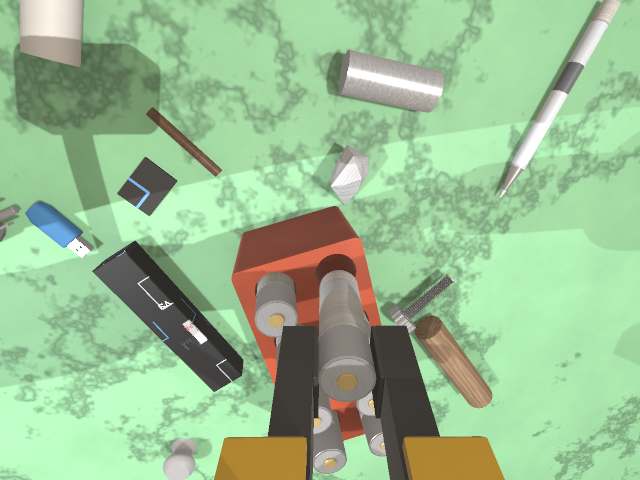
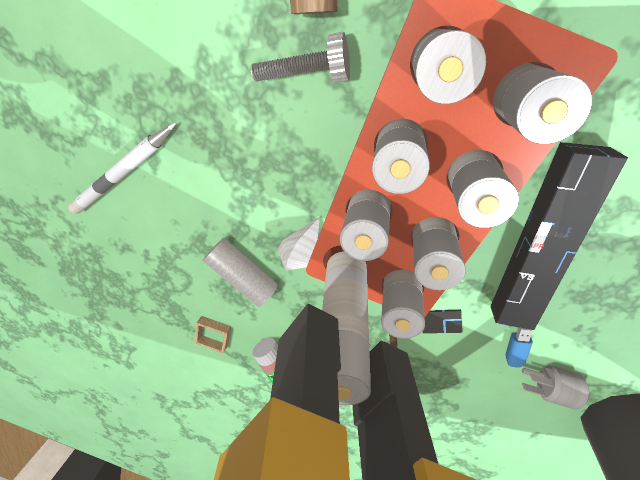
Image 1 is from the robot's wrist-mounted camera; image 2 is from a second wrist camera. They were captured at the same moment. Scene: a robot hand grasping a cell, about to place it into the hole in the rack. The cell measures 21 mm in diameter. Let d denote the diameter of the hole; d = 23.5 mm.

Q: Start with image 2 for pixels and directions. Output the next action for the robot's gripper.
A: Swing the cell's back end 7° left and 4° toward the camera, pivoting on its tip. Shift the cell 1.9 mm left and 4.4 mm away from the camera. Then slide it straight in.
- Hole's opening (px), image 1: [336, 272]
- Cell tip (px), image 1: [338, 287]
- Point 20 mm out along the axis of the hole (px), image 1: [342, 289]
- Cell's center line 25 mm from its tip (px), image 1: [340, 311]
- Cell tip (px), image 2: [346, 266]
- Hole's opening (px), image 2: [343, 263]
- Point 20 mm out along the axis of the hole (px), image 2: [338, 285]
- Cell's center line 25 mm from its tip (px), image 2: [345, 301]
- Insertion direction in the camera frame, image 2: [0.20, -0.52, 0.83]
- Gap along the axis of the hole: 8.1 mm
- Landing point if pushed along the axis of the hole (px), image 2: [348, 257]
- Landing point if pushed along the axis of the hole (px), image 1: [336, 280]
